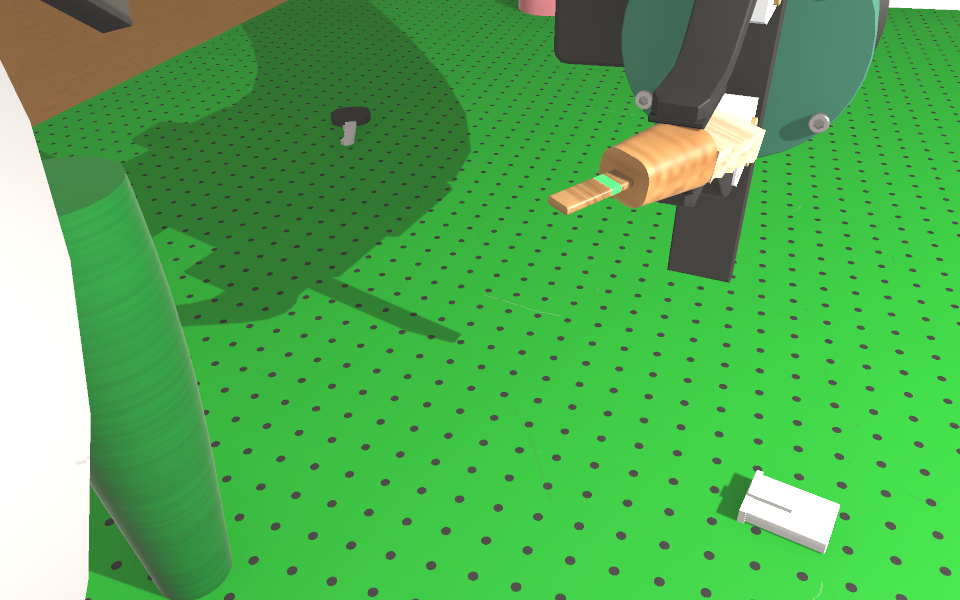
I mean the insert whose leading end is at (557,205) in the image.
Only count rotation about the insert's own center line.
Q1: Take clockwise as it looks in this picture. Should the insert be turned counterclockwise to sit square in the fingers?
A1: Yes
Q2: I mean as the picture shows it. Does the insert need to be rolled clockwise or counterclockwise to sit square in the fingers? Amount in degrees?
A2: 7.3° counterclockwise
